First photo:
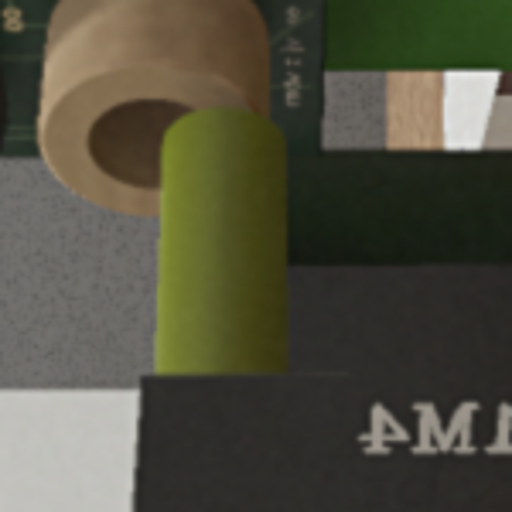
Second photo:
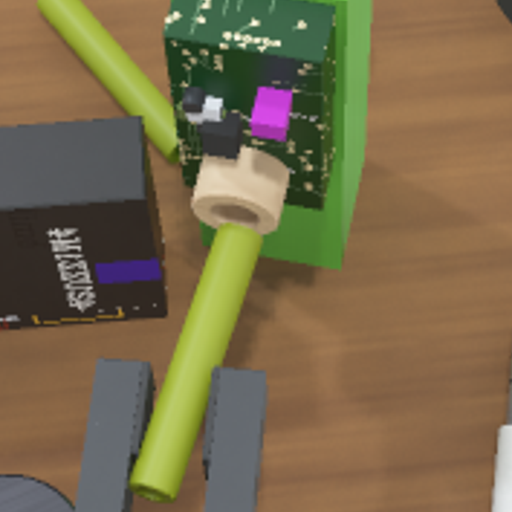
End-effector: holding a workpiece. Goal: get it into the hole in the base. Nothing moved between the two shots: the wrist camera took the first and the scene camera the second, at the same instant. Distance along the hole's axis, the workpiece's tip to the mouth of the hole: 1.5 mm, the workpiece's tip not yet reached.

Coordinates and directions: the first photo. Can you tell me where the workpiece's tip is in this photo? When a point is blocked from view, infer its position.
(224, 146)
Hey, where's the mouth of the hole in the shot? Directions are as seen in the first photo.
(154, 145)
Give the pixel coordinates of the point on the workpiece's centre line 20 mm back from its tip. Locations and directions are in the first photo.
(221, 340)
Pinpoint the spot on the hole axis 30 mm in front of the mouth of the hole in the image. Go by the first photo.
(141, 426)
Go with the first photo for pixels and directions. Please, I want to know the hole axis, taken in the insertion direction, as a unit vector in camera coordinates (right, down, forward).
[-0.01, -0.81, 0.59]
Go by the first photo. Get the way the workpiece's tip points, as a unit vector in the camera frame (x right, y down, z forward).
[0.00, -0.86, 0.51]
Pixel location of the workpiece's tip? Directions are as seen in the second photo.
(240, 235)
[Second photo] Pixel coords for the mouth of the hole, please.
(234, 215)
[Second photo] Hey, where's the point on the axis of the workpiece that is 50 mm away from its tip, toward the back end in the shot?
(172, 431)
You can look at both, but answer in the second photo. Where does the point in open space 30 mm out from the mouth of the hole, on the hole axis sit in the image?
(205, 335)
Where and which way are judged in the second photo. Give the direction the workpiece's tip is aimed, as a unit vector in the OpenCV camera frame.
[0.29, -0.86, 0.43]
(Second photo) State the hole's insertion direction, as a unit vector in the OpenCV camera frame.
[0.20, -0.88, 0.44]
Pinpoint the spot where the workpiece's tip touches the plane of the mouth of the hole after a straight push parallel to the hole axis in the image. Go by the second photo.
(241, 229)
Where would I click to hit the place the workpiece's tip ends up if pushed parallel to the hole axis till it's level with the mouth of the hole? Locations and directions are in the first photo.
(224, 133)
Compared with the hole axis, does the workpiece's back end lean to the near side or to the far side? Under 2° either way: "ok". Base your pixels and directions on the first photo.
Far side
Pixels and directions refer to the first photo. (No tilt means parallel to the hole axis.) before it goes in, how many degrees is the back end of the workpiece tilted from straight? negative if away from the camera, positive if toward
-5°
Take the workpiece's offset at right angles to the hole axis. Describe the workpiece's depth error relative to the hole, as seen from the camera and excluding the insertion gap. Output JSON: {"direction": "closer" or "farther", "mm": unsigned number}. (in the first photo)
{"direction": "closer", "mm": 2}
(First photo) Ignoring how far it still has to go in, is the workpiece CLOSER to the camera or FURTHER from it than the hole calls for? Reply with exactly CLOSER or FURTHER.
CLOSER
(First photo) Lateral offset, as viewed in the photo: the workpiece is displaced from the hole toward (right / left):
Right
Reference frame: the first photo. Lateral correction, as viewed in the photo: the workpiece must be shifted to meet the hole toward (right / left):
Left
